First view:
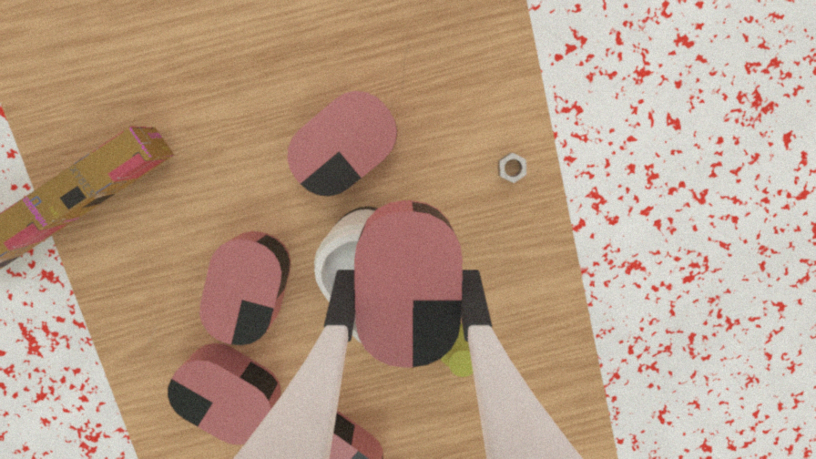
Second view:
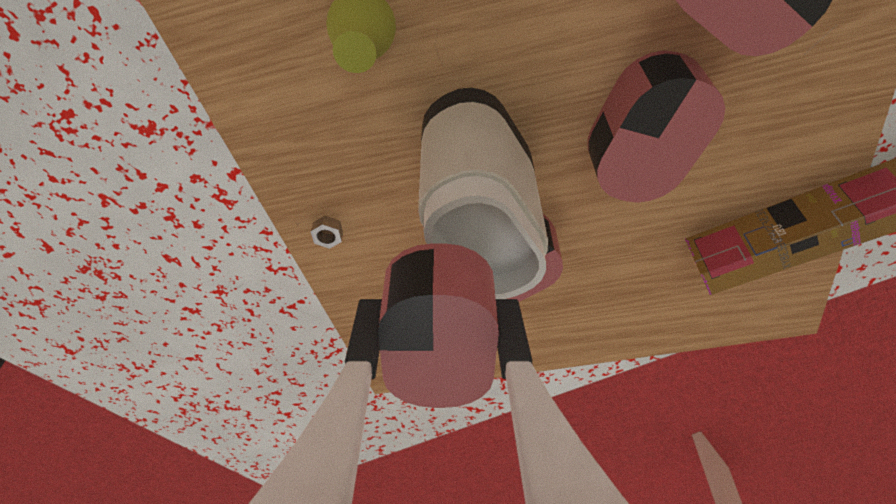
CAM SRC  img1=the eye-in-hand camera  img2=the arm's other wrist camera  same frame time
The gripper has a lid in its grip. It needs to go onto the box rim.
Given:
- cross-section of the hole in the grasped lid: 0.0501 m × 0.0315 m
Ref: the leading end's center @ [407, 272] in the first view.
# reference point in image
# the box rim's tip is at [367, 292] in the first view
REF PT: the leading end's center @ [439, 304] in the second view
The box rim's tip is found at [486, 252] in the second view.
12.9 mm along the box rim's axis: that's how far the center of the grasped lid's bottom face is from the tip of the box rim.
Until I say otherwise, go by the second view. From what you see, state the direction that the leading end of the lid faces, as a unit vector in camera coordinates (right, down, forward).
[0.01, -0.66, 0.75]
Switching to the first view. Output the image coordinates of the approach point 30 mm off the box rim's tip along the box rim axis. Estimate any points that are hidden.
[361, 318]
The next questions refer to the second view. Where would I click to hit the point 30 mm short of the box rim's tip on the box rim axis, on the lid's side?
[492, 322]
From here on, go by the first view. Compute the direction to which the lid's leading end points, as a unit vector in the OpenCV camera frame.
[-0.01, -0.22, 0.98]
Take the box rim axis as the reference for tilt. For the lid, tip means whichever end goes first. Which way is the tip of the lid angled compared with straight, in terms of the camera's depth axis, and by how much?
Toward the camera, 2°
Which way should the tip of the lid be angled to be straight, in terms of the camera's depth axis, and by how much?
Away from the camera, 2°
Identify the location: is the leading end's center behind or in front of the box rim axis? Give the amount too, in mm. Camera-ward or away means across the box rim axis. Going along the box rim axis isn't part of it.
in front, 13.5 mm
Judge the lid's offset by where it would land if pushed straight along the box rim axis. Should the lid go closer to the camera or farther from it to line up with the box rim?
Farther
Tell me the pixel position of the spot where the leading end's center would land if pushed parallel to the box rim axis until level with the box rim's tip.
[407, 263]
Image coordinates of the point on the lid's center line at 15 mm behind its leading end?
[408, 285]
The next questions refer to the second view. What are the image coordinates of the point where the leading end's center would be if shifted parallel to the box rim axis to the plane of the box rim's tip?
[439, 276]
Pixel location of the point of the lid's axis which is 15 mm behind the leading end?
[438, 339]
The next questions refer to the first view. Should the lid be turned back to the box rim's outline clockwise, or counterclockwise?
counterclockwise
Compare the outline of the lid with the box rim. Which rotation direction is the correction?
Counterclockwise
